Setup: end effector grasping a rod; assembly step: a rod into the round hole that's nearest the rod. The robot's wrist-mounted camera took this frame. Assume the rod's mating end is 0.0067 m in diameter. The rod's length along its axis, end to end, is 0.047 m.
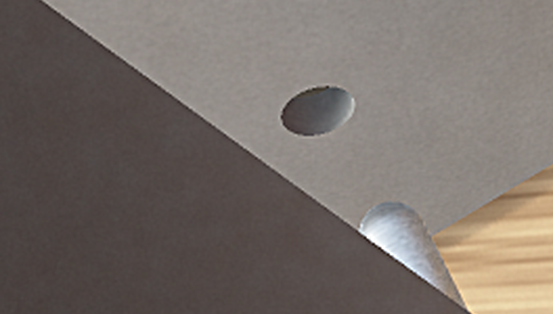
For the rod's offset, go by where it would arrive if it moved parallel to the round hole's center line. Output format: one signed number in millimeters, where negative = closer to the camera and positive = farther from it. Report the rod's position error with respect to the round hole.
-2.4

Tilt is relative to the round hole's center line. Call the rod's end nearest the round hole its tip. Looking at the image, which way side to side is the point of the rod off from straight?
Left

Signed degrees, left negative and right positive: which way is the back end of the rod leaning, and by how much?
+6°

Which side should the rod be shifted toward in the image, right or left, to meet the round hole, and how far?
Left, 2.5 mm

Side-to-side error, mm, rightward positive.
2.5 mm

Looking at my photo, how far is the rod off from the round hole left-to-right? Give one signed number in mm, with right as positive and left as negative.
+2.5 mm

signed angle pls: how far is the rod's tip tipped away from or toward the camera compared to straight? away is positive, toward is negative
-11°
